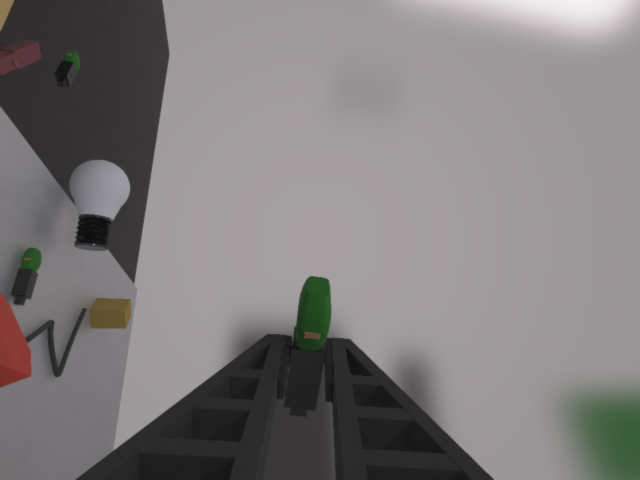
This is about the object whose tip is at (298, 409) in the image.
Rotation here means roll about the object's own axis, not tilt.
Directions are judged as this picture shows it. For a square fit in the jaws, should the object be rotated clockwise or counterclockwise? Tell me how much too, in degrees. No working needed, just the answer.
0 degrees
